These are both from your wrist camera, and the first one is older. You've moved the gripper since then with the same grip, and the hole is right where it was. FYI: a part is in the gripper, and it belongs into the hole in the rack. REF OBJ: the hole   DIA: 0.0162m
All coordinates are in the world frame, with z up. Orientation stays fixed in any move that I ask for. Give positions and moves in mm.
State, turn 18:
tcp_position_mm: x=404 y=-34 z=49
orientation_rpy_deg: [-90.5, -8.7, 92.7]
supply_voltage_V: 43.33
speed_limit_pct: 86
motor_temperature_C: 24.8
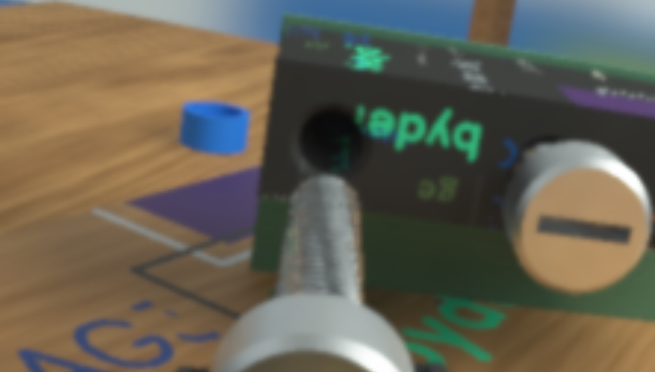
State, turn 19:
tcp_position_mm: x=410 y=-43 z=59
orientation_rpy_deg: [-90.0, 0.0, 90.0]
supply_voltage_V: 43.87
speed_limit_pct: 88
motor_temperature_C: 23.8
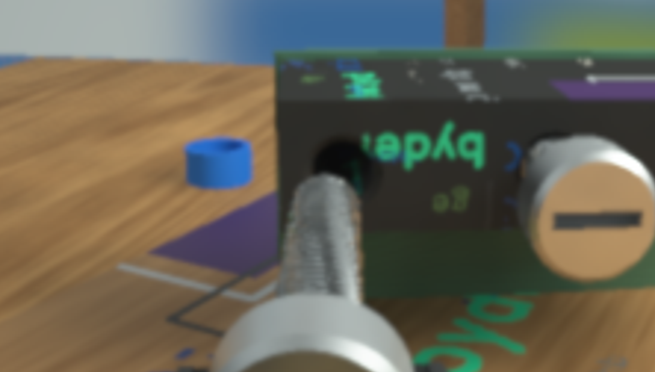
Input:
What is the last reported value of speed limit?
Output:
88%
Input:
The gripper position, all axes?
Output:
x=410 y=-43 z=59
